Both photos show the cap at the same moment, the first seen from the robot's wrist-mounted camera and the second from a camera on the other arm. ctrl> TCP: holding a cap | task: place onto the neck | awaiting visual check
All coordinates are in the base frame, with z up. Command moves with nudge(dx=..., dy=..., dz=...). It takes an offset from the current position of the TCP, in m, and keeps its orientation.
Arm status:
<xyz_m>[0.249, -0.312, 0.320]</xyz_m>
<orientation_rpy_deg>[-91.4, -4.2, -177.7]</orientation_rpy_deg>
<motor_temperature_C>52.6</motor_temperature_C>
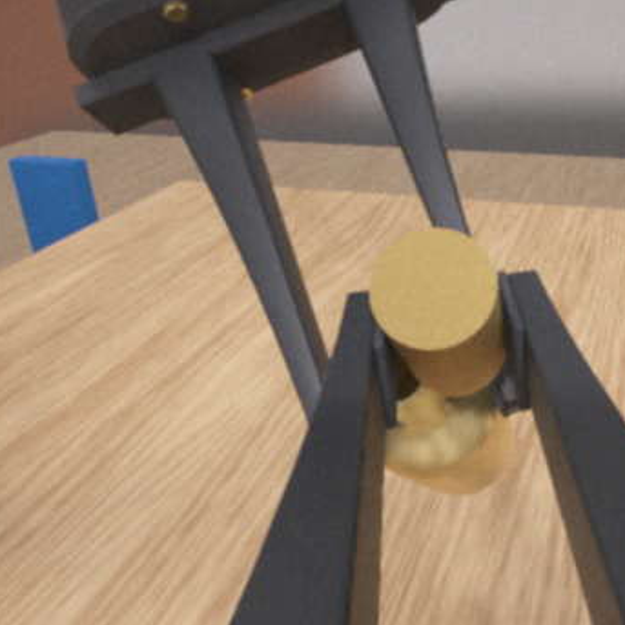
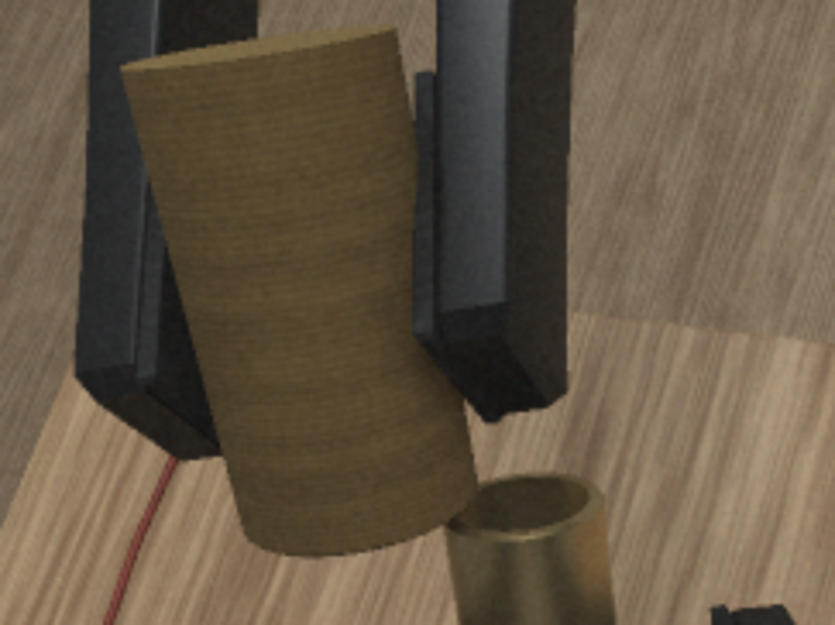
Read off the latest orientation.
[-91.4, -4.2, -177.7]
